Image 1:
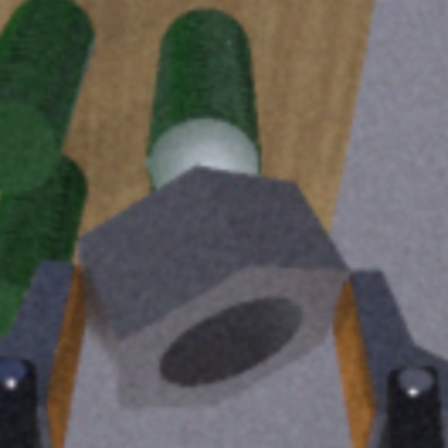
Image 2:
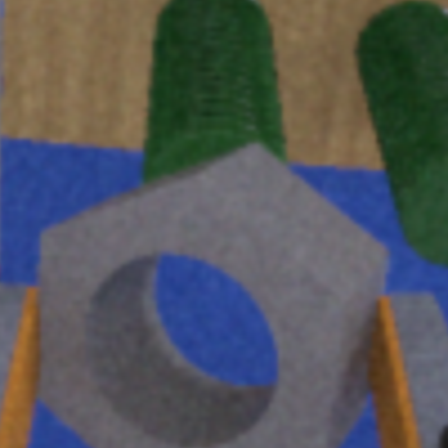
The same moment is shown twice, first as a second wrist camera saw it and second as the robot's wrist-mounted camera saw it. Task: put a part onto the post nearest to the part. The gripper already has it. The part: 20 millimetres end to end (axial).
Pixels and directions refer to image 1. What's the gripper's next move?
Tilt the part's rear end 23° left and 18° to the near side, pivoting on its leading end. Move the part 2.9 mm right and 0.6 mm to the near side. Then push it straight on.
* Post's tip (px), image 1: [204, 166]
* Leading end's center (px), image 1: [185, 248]
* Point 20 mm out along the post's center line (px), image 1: [203, 224]
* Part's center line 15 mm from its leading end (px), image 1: [219, 318]
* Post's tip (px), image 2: [215, 195]
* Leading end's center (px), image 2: [239, 300]
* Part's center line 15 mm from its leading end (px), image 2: [195, 338]
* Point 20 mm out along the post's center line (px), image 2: [216, 273]
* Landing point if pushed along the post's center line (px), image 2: [235, 192]
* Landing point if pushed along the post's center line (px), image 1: [189, 169]
